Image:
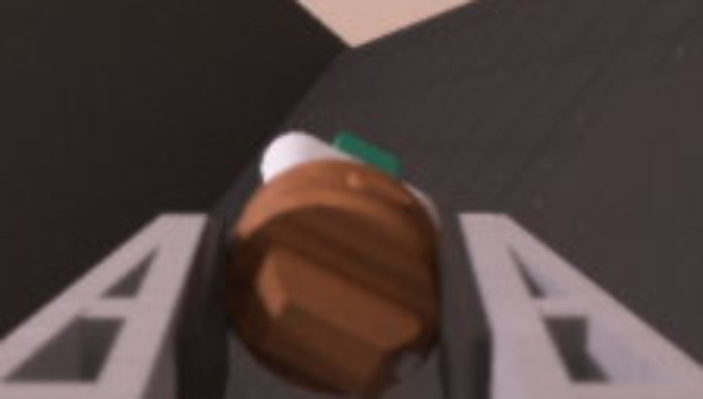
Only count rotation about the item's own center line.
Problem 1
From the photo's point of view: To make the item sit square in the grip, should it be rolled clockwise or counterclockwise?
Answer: counterclockwise
